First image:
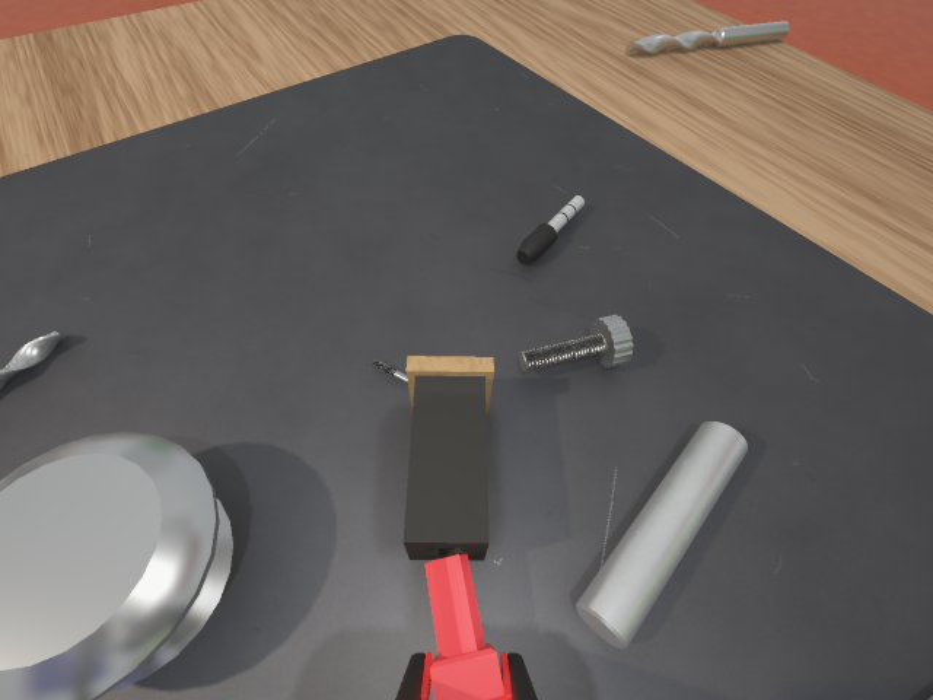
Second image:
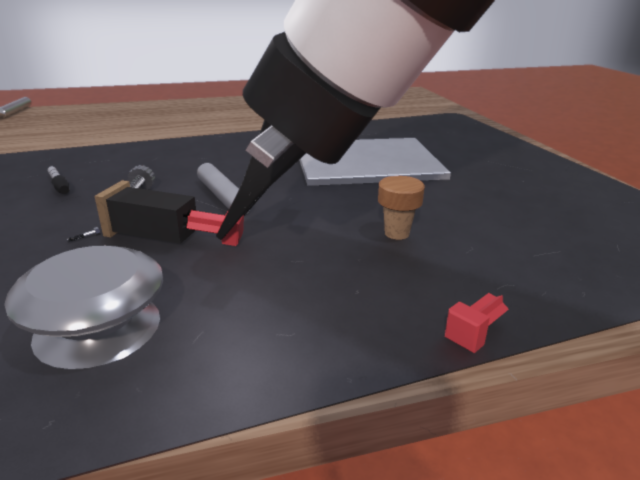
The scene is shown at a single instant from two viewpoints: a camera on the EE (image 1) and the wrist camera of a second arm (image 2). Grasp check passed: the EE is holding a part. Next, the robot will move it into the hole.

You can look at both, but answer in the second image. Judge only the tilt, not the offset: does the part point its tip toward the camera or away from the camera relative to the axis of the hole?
Toward

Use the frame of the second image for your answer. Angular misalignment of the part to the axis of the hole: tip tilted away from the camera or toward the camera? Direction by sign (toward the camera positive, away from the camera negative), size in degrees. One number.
14
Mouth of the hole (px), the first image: (446, 552)
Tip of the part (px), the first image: (445, 558)
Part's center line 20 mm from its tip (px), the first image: (460, 642)
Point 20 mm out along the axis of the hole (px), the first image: (444, 636)
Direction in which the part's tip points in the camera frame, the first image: [-0.21, -0.87, 0.45]
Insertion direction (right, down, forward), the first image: [0.00, -0.83, 0.56]
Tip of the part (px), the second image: (189, 220)
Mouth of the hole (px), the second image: (187, 219)
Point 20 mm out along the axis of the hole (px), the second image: (216, 224)
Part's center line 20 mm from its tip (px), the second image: (221, 225)
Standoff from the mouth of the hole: 0.16 cm
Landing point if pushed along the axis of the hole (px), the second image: (187, 220)
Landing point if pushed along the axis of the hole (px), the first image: (446, 552)
